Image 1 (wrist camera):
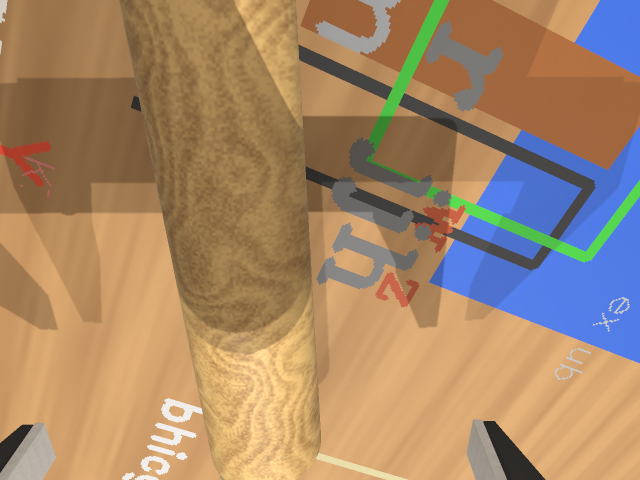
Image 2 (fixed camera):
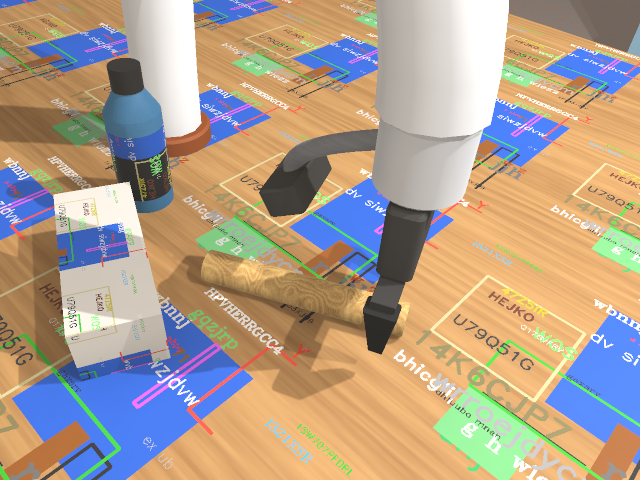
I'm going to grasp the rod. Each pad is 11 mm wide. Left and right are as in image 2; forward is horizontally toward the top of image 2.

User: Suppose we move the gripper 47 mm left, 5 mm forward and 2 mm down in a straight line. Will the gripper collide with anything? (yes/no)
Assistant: no
